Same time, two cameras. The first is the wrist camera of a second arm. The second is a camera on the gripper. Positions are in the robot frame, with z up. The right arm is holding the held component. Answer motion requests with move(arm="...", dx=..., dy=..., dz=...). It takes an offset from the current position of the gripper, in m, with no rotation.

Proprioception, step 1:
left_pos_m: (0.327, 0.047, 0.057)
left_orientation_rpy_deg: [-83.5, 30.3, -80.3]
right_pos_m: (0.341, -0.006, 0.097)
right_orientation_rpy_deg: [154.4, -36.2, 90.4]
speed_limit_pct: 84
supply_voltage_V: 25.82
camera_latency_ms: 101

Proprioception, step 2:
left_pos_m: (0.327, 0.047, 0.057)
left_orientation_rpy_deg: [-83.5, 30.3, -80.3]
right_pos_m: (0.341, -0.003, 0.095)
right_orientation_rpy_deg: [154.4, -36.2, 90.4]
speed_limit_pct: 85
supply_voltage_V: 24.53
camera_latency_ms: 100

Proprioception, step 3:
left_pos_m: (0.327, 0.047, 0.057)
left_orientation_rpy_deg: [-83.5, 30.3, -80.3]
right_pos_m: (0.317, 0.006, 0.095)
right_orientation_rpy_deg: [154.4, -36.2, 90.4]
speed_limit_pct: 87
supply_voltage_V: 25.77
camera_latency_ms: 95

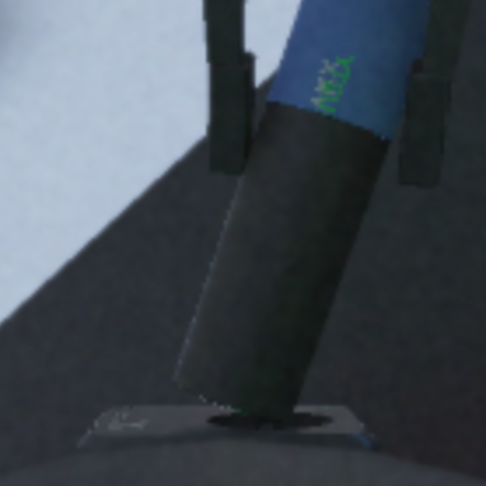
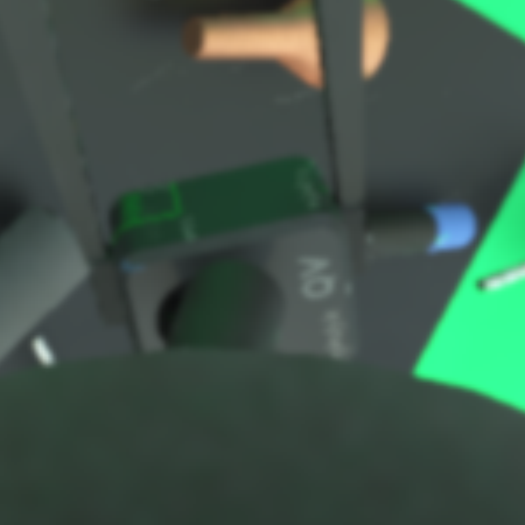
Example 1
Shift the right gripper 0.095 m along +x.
move(arm="right", dx=0.095, dy=0.000, dz=0.000)
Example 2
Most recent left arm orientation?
[-83.5, 30.3, -80.3]
